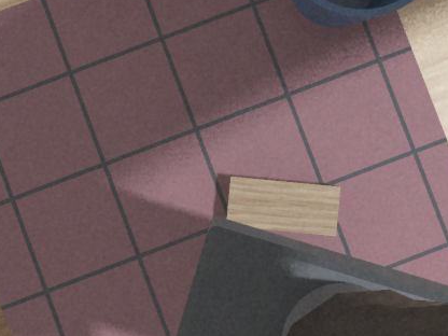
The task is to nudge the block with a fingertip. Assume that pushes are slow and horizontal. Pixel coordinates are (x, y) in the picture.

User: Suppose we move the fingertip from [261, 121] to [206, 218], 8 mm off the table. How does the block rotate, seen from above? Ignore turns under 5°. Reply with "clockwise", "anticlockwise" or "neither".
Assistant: anticlockwise
